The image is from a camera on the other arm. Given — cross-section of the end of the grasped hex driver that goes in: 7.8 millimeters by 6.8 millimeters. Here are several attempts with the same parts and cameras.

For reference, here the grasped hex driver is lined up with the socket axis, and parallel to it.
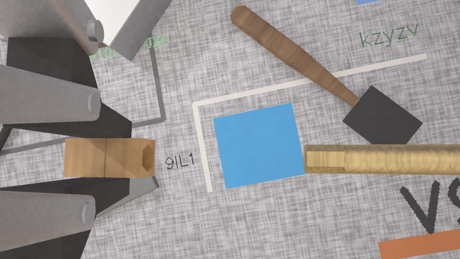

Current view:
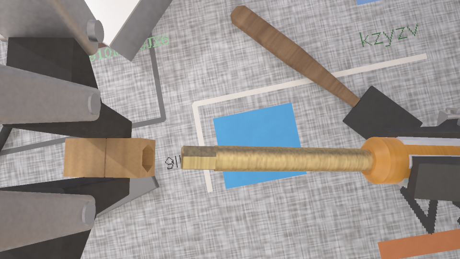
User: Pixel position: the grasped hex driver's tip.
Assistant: (181, 157)
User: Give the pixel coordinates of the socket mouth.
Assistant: (148, 157)
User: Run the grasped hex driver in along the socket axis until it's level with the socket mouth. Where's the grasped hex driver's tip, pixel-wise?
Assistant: (150, 157)
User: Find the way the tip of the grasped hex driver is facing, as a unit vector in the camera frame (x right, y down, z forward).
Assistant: [-0.98, -0.03, -0.21]

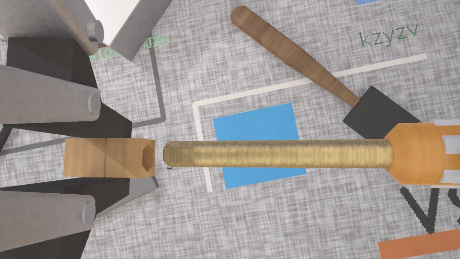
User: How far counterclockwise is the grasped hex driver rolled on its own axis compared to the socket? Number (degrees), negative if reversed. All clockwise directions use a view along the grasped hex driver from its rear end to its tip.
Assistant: 7.6
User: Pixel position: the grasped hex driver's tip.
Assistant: (167, 153)
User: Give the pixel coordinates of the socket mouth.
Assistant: (148, 157)
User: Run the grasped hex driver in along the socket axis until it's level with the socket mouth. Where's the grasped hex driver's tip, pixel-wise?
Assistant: (152, 153)
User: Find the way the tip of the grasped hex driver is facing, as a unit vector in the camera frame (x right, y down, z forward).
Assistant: [-0.98, 0.02, 0.19]

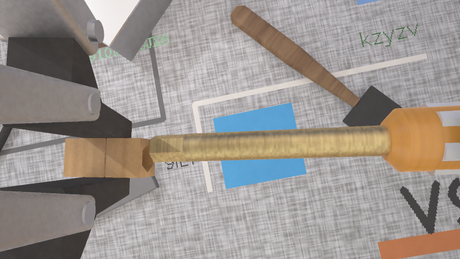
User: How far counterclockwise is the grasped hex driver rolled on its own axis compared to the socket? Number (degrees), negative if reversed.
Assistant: -10.9
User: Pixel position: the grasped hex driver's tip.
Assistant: (153, 148)
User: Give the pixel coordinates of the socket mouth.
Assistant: (148, 157)
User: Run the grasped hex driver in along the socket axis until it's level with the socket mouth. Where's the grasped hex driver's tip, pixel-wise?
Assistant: (143, 148)
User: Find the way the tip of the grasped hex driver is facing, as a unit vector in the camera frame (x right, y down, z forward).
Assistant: [-0.99, 0.04, 0.15]

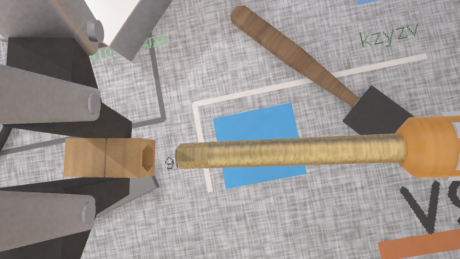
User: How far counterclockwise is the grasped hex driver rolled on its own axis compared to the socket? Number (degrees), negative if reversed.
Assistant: -5.4
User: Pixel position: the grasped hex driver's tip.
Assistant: (178, 156)
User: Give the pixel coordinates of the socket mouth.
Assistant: (148, 157)
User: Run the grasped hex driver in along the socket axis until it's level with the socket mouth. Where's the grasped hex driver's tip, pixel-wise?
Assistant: (152, 156)
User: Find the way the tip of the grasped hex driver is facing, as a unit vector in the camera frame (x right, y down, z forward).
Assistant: [-0.98, 0.05, 0.17]

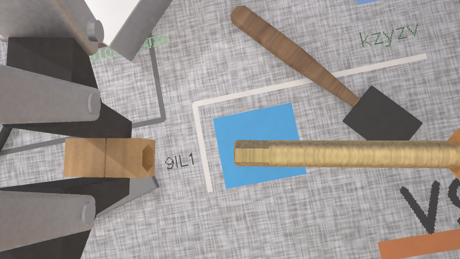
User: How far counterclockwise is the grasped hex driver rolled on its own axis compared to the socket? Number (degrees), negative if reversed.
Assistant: 10.6
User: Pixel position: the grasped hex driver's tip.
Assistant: (234, 153)
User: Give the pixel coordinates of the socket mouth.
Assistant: (148, 157)
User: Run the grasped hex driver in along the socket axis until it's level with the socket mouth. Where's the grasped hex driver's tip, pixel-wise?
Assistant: (152, 152)
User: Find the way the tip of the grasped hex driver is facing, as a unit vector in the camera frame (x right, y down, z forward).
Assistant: [-1.00, 0.00, 0.06]

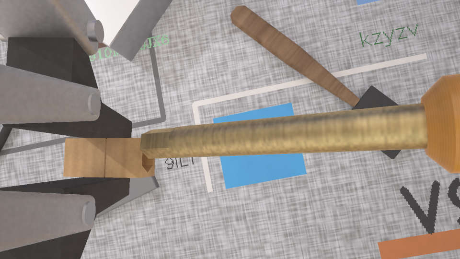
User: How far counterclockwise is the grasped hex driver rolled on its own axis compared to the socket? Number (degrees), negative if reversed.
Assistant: -7.7
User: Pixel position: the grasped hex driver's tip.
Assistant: (148, 144)
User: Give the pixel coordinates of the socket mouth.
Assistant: (148, 157)
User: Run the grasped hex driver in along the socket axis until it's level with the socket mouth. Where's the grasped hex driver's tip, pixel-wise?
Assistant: (133, 144)
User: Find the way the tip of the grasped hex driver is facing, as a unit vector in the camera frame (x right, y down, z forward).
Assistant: [-0.89, 0.07, 0.46]
